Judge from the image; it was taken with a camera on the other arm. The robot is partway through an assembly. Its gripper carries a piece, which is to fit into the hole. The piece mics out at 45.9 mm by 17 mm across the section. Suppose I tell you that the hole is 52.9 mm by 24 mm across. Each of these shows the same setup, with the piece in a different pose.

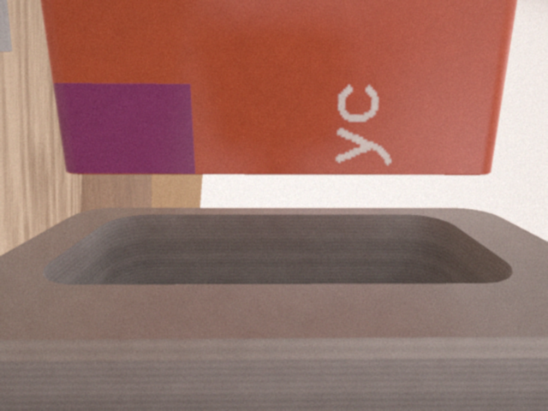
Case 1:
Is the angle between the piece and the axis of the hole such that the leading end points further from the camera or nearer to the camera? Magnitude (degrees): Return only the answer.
0 degrees
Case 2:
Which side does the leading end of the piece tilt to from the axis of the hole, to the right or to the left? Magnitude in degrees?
0 degrees
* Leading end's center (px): (280, 162)
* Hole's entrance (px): (279, 241)
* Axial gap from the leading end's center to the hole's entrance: 10.6 mm

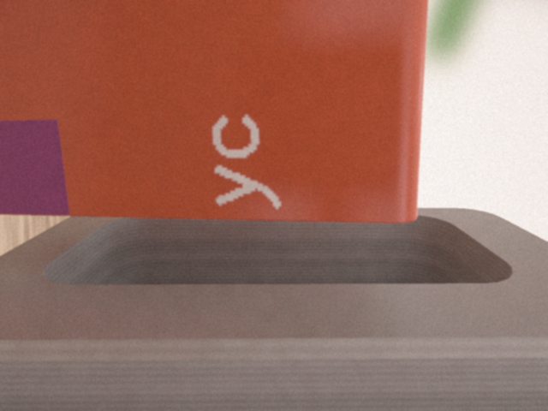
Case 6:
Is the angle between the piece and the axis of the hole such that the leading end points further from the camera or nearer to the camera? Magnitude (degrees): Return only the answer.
Nearer, 4 degrees
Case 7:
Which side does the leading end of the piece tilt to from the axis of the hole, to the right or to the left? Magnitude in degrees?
Right, 1 degree
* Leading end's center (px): (193, 200)
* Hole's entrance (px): (279, 241)
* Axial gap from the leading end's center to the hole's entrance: 7.1 mm

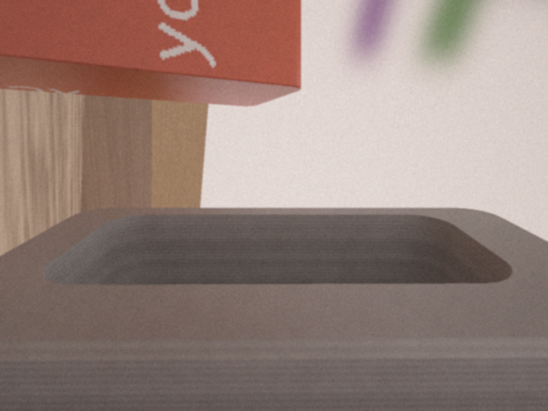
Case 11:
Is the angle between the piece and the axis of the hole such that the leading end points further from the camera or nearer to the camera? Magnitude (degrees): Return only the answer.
Nearer, 9 degrees
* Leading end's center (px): (94, 83)
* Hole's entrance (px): (279, 241)
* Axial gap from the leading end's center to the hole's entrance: 19.8 mm

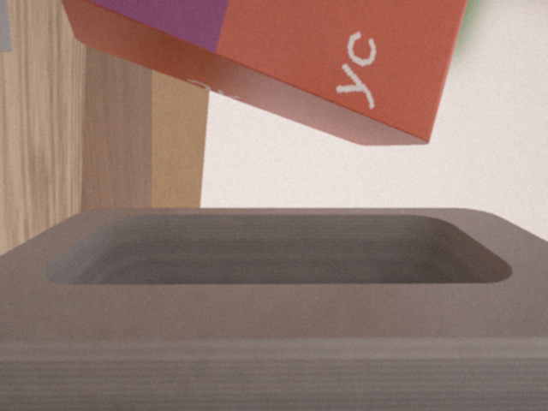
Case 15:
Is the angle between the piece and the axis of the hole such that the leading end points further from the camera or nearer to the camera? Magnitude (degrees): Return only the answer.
Nearer, 14 degrees
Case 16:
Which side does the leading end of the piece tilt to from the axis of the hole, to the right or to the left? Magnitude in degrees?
Left, 15 degrees
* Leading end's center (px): (263, 95)
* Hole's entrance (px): (279, 241)
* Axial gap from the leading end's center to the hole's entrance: 18.6 mm
